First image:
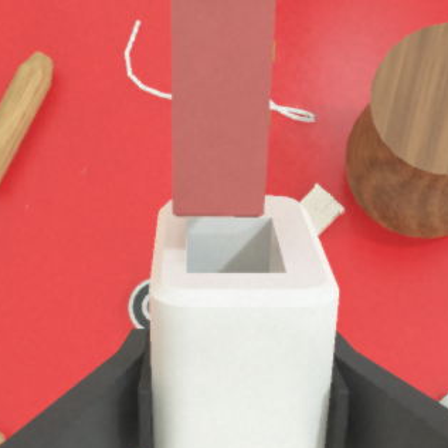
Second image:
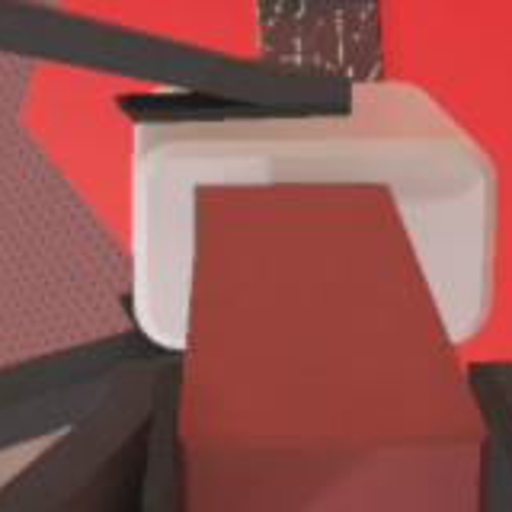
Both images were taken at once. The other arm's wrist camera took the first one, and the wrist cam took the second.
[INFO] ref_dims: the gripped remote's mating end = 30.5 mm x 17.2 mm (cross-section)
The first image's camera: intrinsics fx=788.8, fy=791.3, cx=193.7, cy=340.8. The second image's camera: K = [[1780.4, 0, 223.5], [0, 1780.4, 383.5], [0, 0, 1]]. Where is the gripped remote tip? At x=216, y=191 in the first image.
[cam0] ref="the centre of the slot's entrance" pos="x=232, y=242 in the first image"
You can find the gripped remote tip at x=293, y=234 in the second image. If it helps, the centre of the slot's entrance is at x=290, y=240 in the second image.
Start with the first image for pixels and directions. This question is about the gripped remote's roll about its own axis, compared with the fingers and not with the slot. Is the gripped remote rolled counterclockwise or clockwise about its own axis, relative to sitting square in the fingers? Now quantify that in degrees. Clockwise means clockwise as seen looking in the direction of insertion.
0 deg

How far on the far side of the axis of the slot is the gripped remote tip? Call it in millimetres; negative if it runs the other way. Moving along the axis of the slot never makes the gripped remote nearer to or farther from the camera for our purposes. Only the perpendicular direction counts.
-0.6

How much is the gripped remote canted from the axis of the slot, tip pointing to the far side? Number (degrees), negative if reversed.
+3

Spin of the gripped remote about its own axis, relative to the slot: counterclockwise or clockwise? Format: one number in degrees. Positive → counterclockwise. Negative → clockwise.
0

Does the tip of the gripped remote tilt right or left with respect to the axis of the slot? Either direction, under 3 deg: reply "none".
none

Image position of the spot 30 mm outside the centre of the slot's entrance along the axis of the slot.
x=235, y=96

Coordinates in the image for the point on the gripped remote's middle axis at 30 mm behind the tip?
x=219, y=35

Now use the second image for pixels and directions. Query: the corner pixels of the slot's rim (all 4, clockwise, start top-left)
x=193, y=184, x=388, y=181, x=385, y=294, x=194, y=297

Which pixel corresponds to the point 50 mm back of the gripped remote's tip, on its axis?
x=304, y=319

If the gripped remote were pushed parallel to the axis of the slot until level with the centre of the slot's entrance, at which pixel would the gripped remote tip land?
x=288, y=219

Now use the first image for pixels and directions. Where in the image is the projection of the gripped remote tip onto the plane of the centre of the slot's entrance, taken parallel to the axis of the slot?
x=215, y=243

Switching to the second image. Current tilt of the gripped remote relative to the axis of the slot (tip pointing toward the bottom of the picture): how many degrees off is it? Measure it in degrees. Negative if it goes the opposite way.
0

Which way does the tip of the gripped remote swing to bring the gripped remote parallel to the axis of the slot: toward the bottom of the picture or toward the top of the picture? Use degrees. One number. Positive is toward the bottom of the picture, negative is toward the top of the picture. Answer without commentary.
0
